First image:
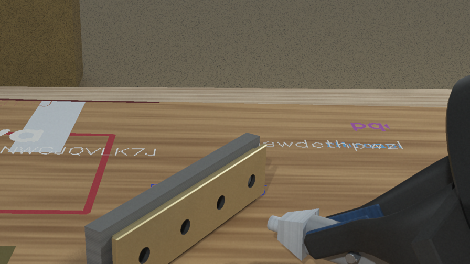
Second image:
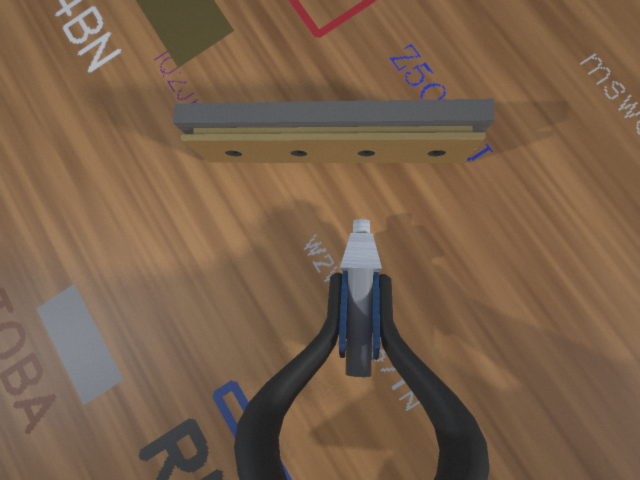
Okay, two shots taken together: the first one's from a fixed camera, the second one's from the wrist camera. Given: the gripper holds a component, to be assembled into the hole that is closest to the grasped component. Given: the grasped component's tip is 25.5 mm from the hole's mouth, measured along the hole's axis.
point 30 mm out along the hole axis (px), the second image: [364, 232]
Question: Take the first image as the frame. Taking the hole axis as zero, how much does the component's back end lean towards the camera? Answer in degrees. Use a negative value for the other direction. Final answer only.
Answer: 1
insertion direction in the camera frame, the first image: [-0.84, -0.23, 0.49]
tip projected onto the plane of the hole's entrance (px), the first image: [219, 205]
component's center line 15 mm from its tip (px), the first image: [303, 232]
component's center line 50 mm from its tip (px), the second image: [358, 360]
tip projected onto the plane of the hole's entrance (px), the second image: [363, 154]
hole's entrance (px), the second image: [366, 153]
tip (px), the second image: [361, 220]
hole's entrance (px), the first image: [220, 202]
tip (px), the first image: [270, 222]
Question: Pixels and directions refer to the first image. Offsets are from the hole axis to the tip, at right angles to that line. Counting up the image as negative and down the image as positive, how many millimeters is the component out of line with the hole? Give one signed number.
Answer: +1.3 mm
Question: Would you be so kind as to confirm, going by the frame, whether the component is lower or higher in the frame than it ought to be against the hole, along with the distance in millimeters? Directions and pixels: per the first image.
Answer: Lower, 1.3 mm
